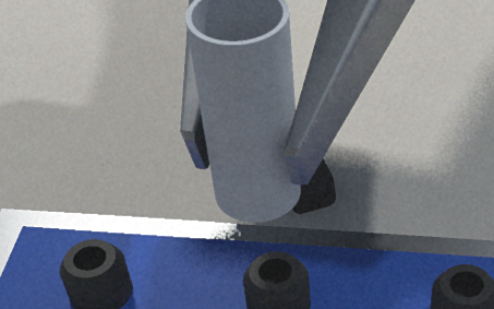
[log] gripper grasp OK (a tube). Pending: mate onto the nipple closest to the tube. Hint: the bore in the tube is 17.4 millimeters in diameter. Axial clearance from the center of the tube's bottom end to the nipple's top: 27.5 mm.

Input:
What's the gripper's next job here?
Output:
Move the tube 2 mm right. Then slide it straight on.
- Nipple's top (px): (275, 270)
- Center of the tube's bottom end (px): (258, 192)
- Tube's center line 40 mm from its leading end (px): (240, 43)
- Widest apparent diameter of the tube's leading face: 85 px
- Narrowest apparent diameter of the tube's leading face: 59 px
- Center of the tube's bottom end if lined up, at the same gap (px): (266, 192)
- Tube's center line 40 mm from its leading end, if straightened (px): (240, 43)
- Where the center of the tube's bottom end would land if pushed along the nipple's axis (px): (267, 271)
